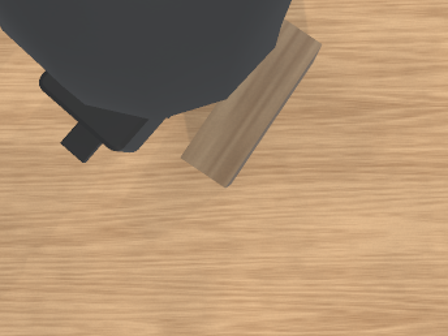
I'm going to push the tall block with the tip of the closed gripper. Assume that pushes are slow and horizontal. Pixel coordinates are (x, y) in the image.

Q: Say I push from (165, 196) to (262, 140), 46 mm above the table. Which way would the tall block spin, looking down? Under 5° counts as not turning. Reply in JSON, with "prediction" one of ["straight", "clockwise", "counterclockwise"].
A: {"prediction": "counterclockwise"}

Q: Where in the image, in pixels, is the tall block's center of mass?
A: (252, 106)

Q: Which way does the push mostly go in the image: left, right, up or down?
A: right
